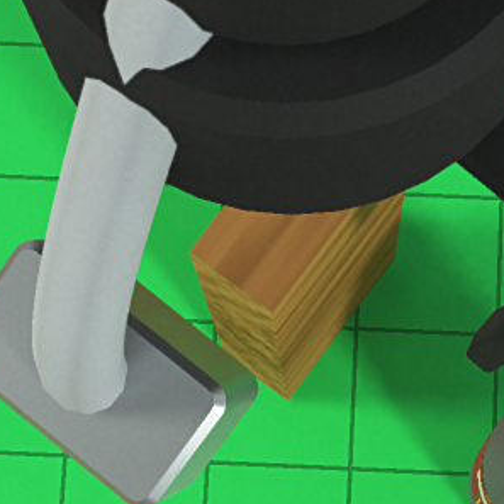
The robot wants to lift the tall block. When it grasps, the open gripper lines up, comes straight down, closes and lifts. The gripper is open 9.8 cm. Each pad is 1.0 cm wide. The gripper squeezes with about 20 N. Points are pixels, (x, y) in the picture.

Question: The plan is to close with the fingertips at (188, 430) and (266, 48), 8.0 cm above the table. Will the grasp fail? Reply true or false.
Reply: true
